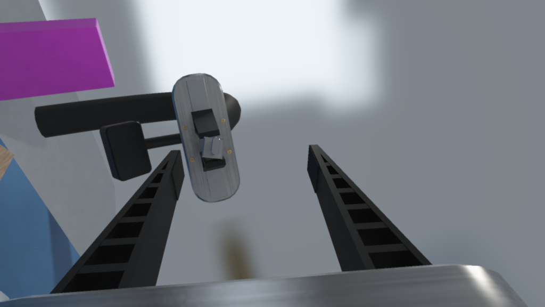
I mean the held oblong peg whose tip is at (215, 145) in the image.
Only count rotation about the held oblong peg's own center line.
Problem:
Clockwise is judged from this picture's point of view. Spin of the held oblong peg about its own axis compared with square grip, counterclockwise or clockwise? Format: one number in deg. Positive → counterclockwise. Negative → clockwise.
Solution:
-18
